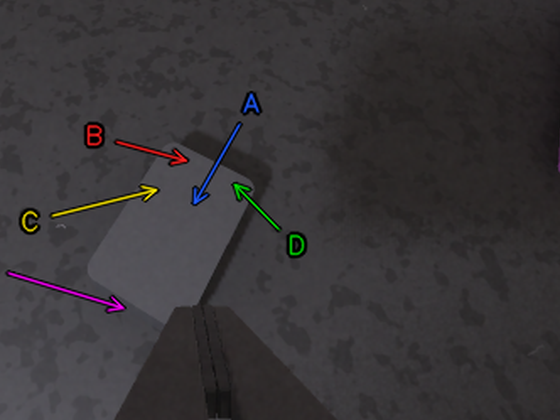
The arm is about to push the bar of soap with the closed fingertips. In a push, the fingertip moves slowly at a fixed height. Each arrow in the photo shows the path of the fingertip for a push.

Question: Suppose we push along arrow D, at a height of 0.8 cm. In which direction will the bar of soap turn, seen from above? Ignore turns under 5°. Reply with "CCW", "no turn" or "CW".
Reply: CCW
